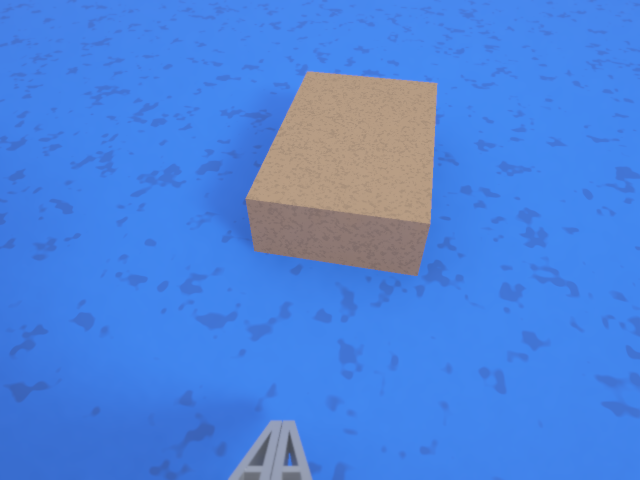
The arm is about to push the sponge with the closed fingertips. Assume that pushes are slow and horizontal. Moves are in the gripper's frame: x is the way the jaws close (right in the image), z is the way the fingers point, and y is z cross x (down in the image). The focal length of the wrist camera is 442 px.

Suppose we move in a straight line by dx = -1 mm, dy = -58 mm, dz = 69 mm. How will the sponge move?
It slides, and turns clockwise by about 10° (seen from above).

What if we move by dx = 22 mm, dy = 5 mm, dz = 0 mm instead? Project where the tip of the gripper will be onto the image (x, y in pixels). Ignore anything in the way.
(371, 449)

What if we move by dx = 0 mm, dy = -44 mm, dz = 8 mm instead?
(283, 250)
